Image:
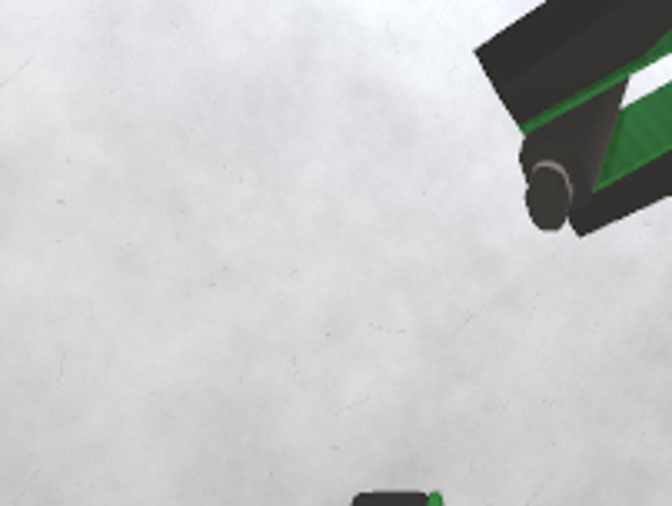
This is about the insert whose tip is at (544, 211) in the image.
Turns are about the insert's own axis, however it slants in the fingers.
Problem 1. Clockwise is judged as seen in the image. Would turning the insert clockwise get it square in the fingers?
no
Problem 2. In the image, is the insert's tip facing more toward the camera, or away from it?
toward
